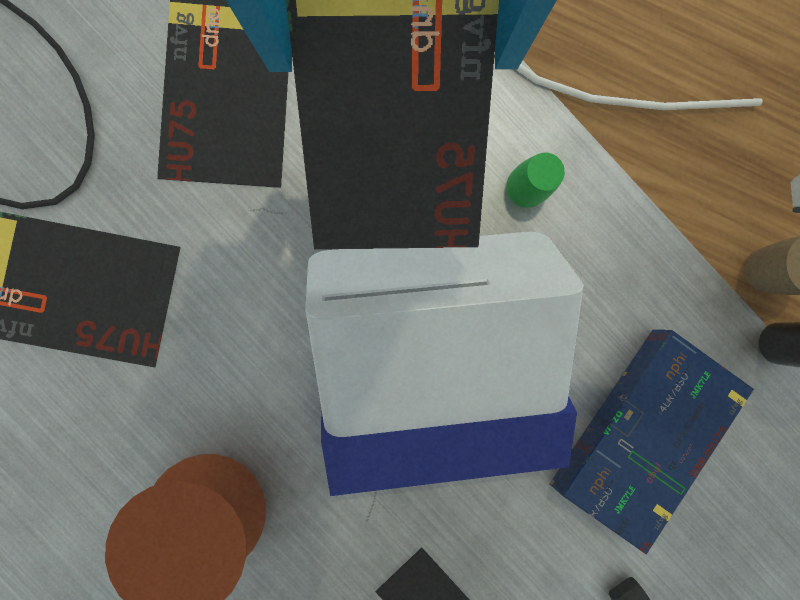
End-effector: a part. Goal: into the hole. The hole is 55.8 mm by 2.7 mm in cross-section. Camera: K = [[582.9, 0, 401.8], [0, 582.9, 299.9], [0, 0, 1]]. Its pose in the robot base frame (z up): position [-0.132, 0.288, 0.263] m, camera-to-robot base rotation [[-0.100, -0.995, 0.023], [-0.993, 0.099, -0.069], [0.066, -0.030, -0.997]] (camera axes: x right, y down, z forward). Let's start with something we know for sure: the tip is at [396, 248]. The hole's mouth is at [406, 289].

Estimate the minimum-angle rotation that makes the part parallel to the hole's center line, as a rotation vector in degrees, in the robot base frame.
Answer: [-1, 5, 2]

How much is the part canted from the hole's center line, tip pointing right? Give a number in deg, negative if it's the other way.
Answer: -2

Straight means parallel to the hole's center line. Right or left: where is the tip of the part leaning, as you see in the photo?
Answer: left

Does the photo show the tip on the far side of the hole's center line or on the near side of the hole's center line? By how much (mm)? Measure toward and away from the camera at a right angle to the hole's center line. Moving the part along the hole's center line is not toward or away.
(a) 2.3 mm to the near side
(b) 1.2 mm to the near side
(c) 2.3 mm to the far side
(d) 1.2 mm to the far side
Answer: c

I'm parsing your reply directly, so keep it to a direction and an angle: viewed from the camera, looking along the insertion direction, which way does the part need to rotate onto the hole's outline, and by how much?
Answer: counterclockwise 6°

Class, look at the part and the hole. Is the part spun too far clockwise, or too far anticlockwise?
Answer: clockwise

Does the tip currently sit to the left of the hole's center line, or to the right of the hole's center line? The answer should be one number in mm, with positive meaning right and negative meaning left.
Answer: -2.5

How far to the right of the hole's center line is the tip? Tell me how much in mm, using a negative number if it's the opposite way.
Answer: -2.5

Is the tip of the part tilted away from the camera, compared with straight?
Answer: Yes
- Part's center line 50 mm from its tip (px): [394, 93]
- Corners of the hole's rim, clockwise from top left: [323, 295], [486, 279], [488, 283], [323, 300]
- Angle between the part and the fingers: 55°
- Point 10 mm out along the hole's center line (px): [405, 263]
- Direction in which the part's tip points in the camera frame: [0.01, 0.80, 0.60]
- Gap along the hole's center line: 14.8 mm
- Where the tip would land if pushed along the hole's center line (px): [398, 286]
